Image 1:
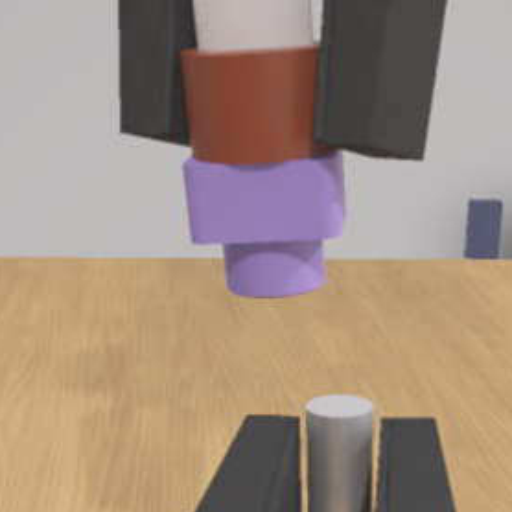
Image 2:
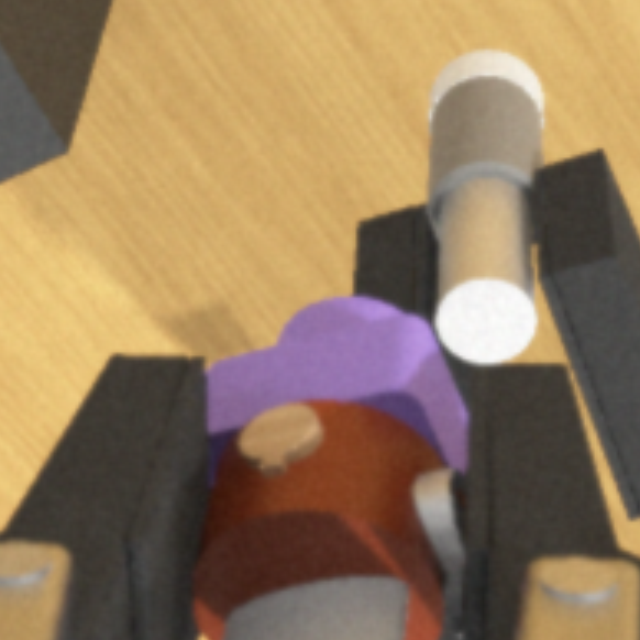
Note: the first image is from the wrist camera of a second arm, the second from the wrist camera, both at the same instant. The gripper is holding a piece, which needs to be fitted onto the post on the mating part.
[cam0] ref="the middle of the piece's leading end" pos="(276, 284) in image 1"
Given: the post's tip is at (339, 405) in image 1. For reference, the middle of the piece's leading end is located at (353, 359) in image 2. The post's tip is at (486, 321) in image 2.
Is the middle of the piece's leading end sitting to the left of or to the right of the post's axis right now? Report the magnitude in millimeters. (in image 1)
left, 9 mm
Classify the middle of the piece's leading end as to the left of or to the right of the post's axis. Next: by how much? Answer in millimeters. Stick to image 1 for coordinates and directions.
left, 9 mm
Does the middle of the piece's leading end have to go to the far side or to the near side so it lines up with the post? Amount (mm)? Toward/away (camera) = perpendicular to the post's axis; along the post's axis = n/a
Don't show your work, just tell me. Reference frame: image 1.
near side, 10 mm
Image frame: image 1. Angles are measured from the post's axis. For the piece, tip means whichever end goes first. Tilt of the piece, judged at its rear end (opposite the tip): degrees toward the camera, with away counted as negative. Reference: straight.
2°
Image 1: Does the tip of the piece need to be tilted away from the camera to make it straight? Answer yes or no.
no
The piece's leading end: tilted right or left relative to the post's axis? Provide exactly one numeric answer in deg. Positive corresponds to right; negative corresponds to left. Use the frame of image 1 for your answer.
3
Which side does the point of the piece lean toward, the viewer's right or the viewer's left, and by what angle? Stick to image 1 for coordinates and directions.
The viewer's right, 3°
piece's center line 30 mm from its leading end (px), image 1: (257, 59)
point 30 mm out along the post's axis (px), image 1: (338, 183)
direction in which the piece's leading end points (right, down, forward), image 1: [0.05, 0.91, 0.41]
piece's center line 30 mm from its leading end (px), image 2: (318, 593)
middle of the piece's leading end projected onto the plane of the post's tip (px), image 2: (361, 272)
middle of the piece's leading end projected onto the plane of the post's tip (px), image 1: (279, 384)
